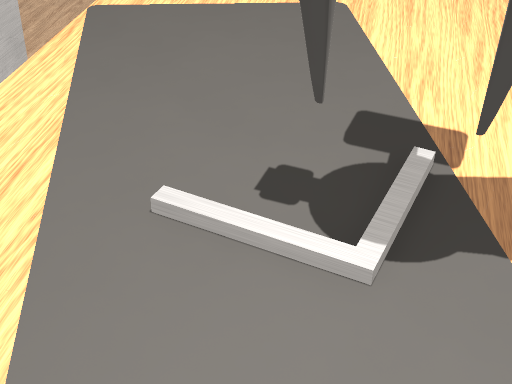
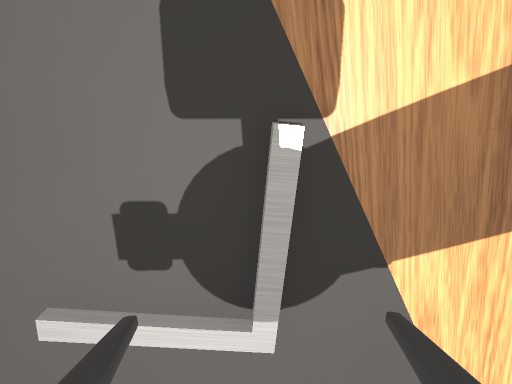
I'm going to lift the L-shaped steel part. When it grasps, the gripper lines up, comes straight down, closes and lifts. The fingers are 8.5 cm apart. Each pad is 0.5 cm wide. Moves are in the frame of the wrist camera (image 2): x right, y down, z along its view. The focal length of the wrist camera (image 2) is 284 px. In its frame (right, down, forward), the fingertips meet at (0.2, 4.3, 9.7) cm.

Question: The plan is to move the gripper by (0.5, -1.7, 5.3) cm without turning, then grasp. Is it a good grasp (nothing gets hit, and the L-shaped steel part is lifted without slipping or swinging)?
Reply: Yes

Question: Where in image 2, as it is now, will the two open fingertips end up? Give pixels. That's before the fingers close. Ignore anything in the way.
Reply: (189, 243) and (349, 241)
